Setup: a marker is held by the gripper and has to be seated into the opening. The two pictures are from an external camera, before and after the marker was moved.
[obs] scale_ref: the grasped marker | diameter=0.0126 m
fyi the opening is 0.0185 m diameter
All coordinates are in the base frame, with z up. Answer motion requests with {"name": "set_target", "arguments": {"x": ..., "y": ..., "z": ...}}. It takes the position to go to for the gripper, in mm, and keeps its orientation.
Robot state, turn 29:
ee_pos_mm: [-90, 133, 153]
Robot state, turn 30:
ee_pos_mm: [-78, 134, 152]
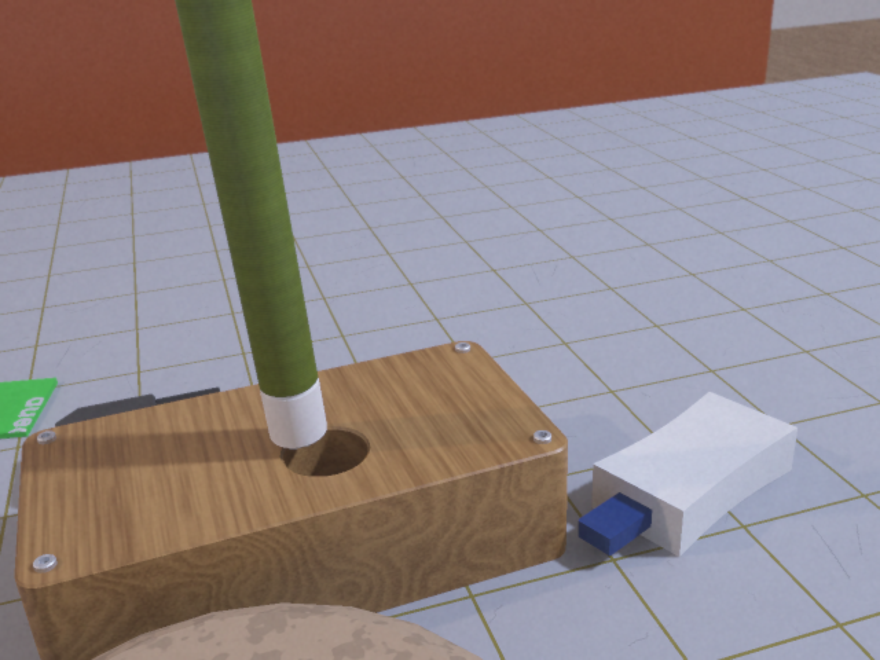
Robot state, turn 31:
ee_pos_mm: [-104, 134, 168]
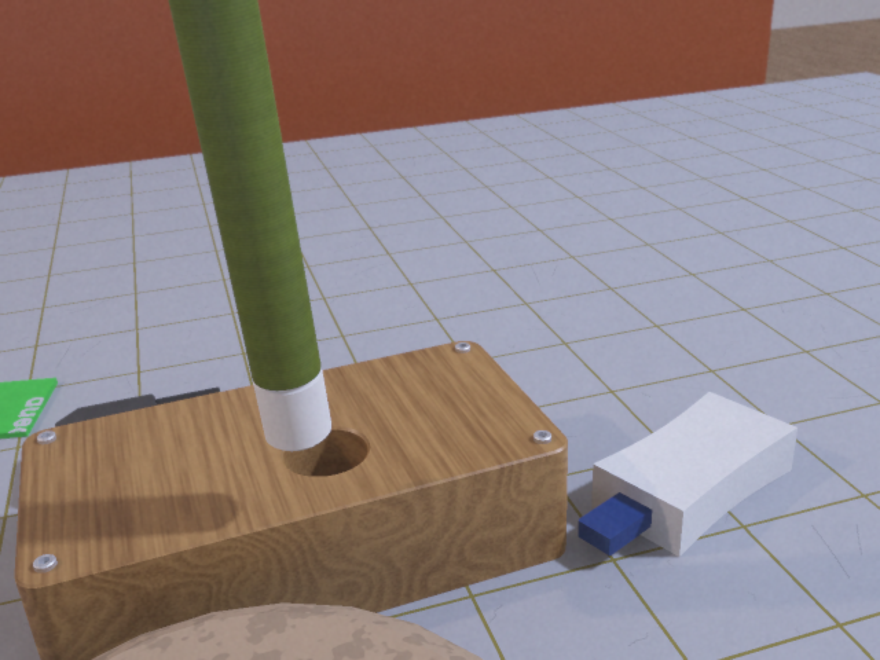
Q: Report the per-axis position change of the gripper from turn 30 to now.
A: [-26, 0, 16]
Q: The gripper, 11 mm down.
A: {"name": "set_target", "arguments": {"x": -104, "y": 134, "z": 157}}
